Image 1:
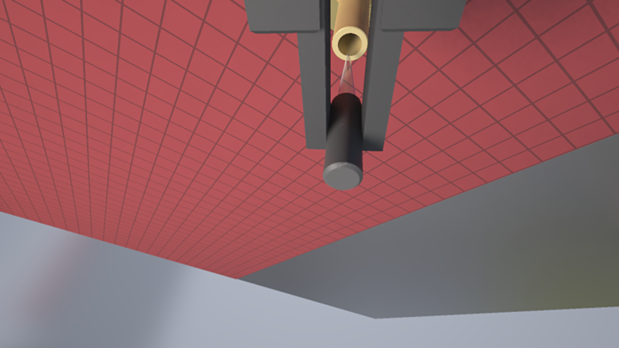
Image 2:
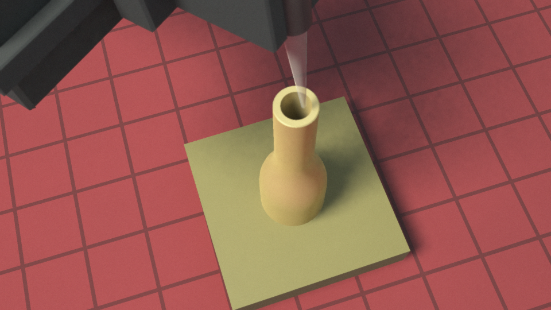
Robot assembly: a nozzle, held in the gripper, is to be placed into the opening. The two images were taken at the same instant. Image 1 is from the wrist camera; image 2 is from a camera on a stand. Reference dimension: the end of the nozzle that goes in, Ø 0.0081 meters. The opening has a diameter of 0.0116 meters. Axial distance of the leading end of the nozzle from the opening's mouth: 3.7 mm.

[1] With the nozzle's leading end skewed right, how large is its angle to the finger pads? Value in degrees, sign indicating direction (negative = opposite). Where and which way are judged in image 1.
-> 0
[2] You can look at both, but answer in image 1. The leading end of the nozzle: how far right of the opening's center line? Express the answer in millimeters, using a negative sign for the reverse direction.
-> -0.1
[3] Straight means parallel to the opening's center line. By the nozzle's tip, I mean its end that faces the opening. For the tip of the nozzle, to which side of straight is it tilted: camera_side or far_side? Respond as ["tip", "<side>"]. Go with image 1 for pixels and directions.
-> ["tip", "far_side"]
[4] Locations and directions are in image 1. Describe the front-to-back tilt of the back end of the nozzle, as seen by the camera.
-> Leaning toward the camera
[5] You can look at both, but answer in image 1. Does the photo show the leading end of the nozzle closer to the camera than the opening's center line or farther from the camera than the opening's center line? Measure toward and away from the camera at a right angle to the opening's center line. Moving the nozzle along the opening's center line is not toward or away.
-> Farther
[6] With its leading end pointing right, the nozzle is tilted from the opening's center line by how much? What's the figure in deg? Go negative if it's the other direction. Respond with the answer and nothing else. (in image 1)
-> -2
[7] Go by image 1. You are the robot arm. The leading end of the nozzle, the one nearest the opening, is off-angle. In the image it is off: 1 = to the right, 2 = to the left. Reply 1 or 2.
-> 2
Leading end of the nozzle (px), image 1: [348, 55]
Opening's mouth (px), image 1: [349, 44]
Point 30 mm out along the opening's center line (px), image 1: [345, 84]
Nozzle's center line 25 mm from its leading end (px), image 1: [347, 81]
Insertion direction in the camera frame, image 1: [0.14, -0.82, 0.55]
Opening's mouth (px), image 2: [296, 105]
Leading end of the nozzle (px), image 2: [303, 106]
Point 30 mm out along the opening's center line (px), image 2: [298, 60]
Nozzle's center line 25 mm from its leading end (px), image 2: [298, 61]
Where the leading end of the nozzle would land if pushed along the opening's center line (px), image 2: [303, 111]
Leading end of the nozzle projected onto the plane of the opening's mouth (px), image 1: [348, 51]
